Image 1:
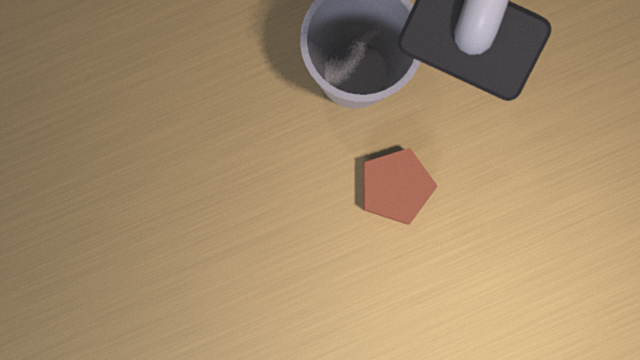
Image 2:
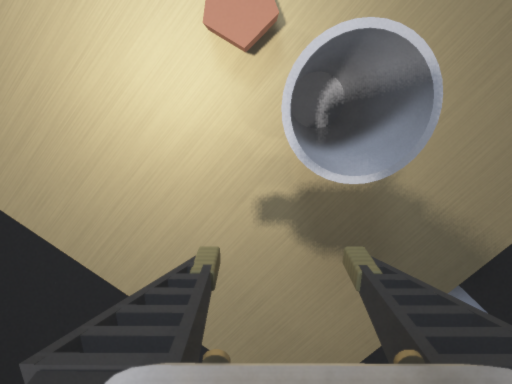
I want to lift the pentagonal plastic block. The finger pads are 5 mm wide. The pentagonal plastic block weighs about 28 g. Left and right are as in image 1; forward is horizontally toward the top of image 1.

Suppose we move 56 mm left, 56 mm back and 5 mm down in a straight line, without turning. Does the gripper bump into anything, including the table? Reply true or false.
false
